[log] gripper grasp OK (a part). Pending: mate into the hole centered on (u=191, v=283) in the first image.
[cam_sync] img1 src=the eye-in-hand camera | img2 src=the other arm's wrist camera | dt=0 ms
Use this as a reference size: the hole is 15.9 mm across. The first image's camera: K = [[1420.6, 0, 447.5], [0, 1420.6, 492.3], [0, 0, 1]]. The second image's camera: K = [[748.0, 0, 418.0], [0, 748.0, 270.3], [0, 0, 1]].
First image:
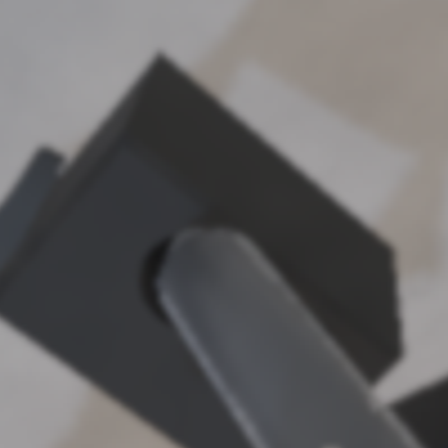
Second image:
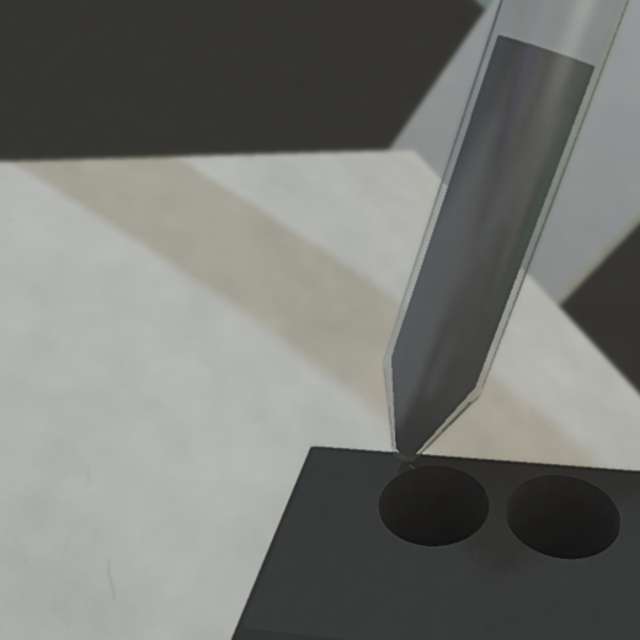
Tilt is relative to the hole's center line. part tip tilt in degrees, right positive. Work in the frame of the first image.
-21
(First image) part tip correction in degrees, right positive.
21
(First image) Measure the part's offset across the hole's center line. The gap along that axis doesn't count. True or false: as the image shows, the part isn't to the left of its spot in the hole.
False
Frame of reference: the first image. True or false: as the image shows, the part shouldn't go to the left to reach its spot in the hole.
True
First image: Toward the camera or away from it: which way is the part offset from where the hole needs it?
Toward
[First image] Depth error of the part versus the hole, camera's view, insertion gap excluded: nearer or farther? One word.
nearer
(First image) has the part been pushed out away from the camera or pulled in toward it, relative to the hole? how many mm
pulled in toward the camera, 7 mm
